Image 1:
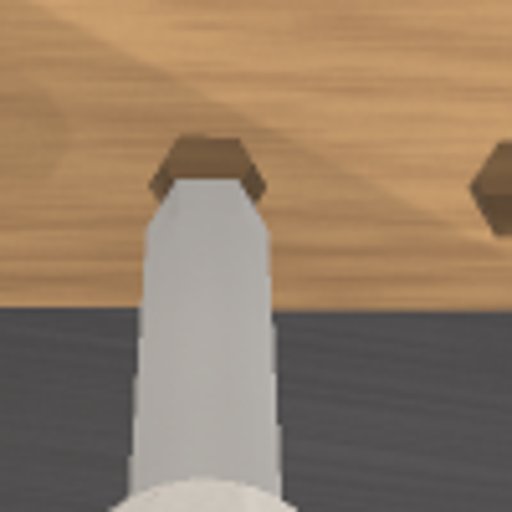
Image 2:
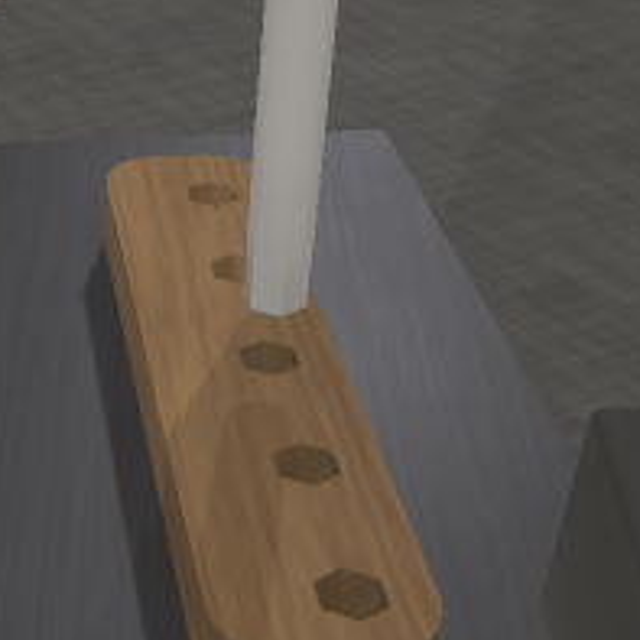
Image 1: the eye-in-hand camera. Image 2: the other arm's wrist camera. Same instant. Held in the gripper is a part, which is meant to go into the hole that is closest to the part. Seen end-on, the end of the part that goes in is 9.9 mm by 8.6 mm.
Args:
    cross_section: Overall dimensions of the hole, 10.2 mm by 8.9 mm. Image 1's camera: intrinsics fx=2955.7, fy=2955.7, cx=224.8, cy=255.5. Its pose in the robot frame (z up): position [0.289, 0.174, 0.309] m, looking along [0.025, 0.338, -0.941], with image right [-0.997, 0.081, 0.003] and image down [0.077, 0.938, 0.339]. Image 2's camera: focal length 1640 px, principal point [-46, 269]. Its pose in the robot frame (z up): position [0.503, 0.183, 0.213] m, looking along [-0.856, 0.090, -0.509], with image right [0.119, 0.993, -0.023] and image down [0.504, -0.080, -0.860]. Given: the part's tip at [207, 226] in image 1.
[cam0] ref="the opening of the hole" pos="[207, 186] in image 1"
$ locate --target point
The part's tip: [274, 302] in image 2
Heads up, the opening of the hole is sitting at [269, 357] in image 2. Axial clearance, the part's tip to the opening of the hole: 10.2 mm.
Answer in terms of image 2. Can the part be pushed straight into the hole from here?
Yes. It's lined up and straight, so slide it straight in.
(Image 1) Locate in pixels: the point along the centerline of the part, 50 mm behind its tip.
[205, 474]
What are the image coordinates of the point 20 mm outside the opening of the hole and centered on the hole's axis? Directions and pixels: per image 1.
[207, 266]
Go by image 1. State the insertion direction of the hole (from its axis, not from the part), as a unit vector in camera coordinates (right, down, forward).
[0.00, -0.34, 0.94]
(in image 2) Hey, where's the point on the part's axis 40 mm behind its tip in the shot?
[296, 61]
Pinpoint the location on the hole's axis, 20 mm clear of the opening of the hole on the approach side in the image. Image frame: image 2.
[279, 246]
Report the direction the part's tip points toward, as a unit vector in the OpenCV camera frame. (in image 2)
[0.02, 0.86, 0.51]
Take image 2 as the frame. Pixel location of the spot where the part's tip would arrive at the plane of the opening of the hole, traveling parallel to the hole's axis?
[269, 357]
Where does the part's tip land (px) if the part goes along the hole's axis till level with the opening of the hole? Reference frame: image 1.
[207, 187]
